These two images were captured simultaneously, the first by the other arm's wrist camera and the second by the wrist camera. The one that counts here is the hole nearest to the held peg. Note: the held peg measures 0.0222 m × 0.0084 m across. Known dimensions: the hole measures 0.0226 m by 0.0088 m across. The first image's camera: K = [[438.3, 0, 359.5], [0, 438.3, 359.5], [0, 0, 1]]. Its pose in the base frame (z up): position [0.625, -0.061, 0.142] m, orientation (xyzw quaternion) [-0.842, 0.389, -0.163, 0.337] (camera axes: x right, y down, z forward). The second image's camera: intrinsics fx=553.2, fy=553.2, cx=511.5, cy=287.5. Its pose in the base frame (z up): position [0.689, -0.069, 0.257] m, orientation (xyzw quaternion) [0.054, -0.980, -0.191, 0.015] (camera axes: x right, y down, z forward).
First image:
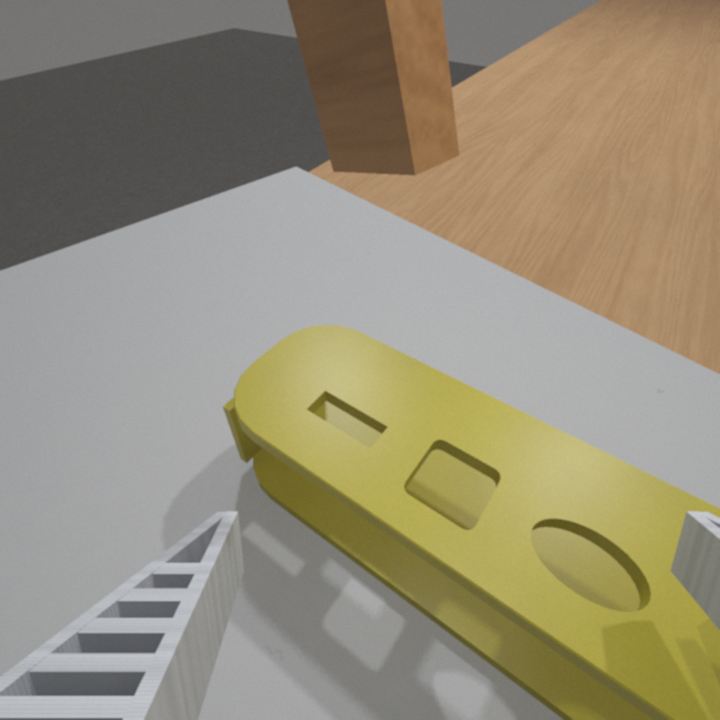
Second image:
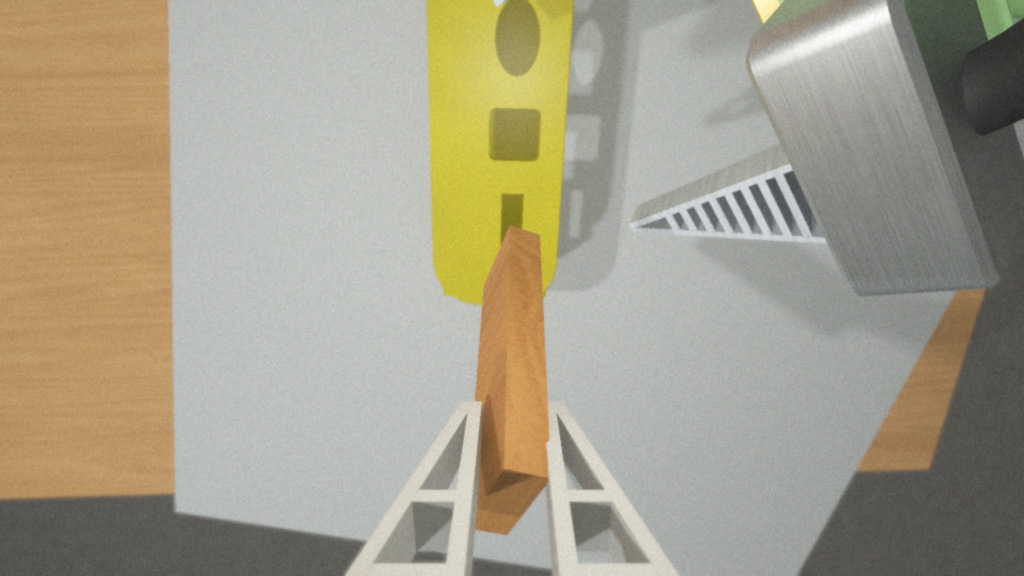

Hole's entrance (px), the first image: (346, 417)
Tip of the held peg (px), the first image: (390, 164)
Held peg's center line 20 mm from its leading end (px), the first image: (359, 9)
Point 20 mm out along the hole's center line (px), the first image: (345, 370)
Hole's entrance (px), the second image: (511, 221)
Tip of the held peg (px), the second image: (510, 261)
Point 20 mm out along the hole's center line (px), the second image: (512, 235)
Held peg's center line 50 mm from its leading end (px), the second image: (507, 410)
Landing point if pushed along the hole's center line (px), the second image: (509, 200)
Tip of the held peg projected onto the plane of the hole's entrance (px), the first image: (374, 429)
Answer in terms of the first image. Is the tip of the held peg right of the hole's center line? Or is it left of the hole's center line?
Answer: Right
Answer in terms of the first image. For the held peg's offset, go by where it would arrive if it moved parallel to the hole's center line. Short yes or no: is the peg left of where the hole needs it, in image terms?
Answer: No
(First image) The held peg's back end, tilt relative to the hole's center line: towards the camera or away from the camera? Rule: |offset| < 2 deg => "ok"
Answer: Away
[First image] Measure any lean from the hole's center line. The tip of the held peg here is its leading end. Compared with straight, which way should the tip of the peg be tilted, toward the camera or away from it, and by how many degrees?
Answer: Away from the camera, 11°
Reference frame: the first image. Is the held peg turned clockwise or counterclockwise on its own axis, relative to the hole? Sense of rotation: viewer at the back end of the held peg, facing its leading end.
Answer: Clockwise
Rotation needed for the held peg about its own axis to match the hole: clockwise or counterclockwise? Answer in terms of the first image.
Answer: Counterclockwise
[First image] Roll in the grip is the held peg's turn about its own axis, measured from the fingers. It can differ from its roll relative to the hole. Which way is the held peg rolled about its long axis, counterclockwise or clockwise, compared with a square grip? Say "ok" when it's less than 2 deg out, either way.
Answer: Clockwise
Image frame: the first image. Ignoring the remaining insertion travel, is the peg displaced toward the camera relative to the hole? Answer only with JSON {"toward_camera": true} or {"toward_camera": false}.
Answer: {"toward_camera": true}
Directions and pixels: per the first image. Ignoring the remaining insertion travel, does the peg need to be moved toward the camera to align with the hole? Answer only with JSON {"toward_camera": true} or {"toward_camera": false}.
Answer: {"toward_camera": false}
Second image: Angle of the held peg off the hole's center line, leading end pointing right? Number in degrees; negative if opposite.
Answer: 1
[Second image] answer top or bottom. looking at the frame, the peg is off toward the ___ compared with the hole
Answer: top
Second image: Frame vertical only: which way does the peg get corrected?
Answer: Toward the bottom
